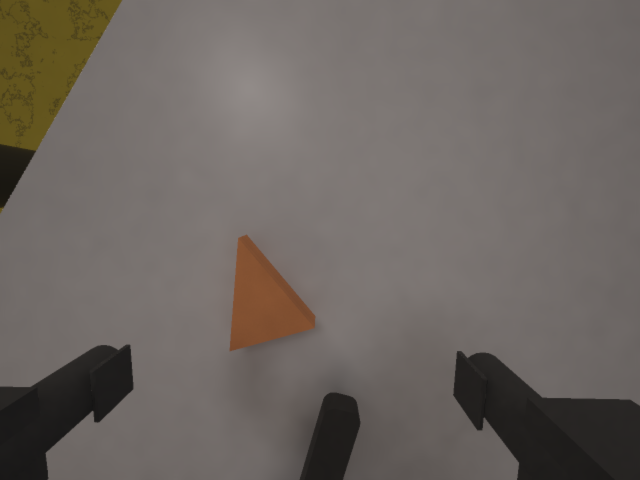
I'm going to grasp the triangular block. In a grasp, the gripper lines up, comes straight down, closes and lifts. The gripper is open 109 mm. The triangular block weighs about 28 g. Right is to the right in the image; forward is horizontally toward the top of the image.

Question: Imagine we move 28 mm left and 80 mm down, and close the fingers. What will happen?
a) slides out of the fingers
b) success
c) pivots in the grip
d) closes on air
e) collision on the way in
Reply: b
